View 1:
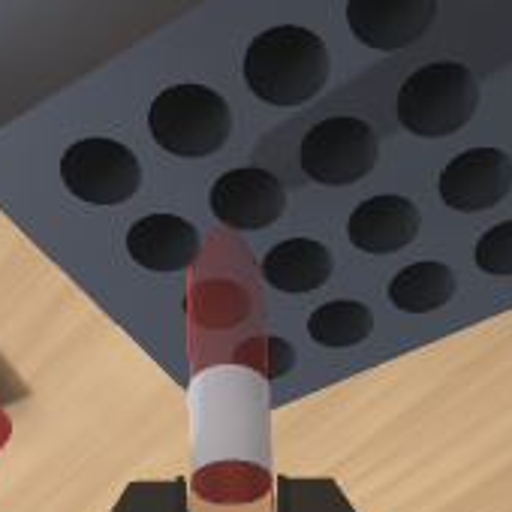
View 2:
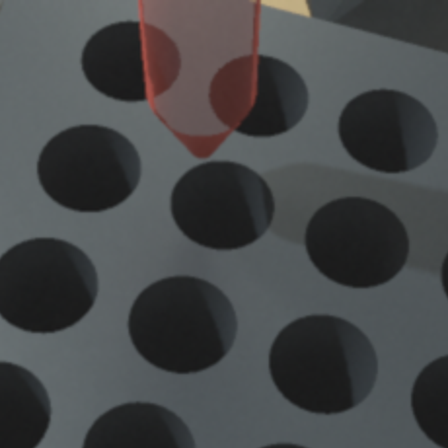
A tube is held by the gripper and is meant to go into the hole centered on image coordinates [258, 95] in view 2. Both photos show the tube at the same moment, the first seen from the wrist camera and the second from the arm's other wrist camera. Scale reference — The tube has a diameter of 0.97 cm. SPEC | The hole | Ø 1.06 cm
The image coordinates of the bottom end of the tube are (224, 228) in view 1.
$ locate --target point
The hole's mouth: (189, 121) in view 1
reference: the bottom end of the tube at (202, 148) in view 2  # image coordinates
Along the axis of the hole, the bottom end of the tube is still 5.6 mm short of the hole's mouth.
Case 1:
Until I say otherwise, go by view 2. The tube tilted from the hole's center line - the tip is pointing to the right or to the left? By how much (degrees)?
3° right

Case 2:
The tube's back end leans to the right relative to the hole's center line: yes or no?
No

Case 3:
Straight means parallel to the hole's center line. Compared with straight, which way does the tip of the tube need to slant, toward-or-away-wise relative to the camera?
Toward the camera

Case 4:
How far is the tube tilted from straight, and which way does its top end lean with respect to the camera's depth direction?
2 degrees, top end toward the camera

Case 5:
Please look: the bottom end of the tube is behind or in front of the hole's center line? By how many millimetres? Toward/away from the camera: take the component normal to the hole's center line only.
11.5 mm in front
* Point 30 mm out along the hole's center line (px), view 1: (195, 294)
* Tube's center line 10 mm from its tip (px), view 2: (201, 79)
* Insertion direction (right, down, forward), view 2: [-0.05, 0.33, 0.94]
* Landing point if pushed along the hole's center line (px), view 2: (200, 182)
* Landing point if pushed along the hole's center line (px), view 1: (222, 199)
